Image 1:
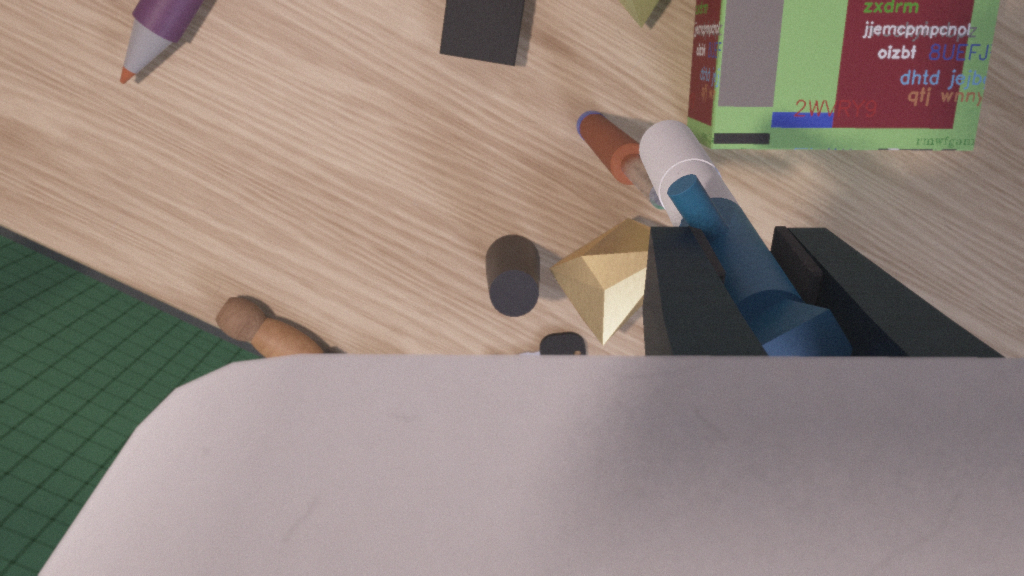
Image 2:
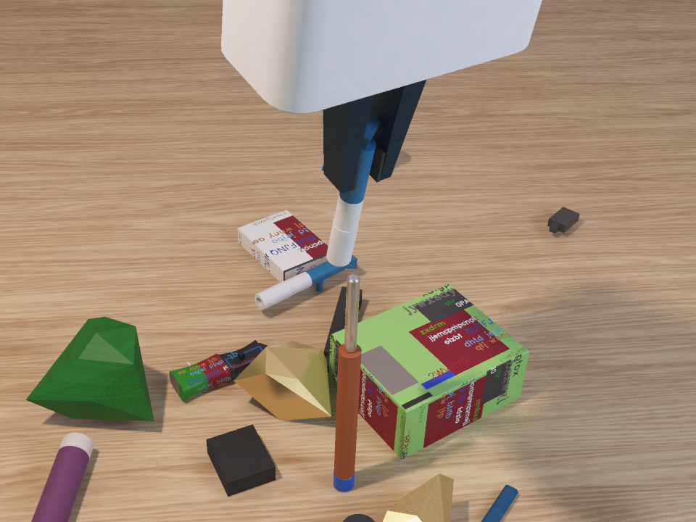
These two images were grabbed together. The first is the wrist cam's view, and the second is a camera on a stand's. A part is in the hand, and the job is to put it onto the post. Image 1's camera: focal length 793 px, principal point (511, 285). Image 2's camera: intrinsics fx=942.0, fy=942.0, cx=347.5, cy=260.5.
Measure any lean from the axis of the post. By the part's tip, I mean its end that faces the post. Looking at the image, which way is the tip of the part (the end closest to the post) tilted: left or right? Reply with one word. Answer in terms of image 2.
left
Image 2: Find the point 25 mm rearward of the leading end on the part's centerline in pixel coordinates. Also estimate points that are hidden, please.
(346, 222)
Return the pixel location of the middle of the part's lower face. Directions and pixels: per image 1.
(667, 146)
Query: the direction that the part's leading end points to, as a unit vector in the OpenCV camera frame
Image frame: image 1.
[-0.01, -0.48, 0.88]
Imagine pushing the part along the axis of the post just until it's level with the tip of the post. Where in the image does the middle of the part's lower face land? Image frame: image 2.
(338, 265)
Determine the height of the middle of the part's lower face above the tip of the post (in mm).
5
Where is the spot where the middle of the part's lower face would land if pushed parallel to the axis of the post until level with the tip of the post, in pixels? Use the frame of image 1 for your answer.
(662, 144)
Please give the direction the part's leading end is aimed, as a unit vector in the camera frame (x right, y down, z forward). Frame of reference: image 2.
[-0.15, 0.68, 0.72]
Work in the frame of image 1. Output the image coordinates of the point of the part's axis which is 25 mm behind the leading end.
(691, 190)
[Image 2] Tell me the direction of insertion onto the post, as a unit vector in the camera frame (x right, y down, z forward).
[-0.03, 0.80, 0.61]
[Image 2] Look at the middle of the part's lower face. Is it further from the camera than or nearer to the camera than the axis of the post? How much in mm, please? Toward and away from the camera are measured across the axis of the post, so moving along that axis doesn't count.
9 mm further
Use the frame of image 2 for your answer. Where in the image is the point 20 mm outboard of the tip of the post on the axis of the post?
(355, 244)
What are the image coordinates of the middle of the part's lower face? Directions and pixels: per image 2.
(338, 257)
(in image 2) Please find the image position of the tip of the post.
(353, 277)
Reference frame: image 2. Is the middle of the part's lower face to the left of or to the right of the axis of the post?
Left
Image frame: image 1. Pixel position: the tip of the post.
(664, 196)
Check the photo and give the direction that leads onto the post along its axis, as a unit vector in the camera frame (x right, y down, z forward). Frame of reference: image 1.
[-0.01, -0.30, 0.96]
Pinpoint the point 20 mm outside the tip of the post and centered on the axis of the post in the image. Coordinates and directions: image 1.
(683, 214)
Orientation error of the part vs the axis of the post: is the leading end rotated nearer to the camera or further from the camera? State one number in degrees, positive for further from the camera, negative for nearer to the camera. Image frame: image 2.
9
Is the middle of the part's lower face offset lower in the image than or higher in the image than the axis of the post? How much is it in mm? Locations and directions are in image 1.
12 mm higher
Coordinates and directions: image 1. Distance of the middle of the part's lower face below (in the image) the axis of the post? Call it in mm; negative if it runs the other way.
-12
